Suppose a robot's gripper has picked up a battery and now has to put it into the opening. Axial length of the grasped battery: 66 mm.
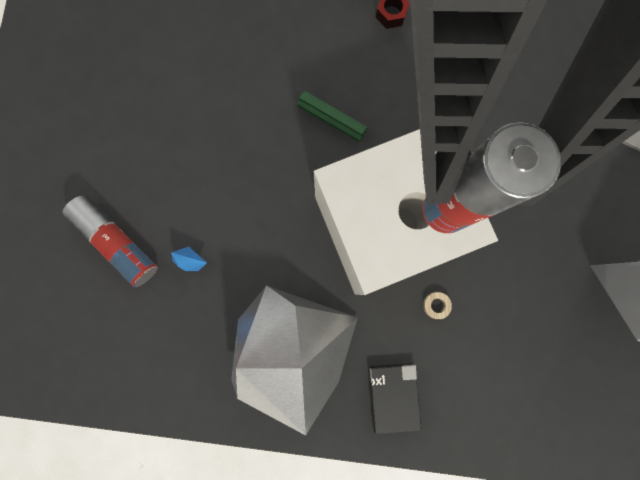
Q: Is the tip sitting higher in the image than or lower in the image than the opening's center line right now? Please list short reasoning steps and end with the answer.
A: Tip at (446, 209), opening at (417, 210)
Gap along the axis ≈ 56.3 mm
Pushed straight in, it lands at (415, 230)
Its miss has a component of 19.5 px toward the bottom of the picture
Scale that way ≈ 1.96 px/mm
Offset = 19.5 / 1.96 = 9.9 mm
Final answer: Lower
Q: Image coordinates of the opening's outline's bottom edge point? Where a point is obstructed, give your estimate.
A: (417, 229)
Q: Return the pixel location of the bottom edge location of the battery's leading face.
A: (447, 233)
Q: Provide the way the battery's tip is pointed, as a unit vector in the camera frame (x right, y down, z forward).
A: [0.00, 0.12, 0.99]
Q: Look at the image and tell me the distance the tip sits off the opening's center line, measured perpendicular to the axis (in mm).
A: 10.0
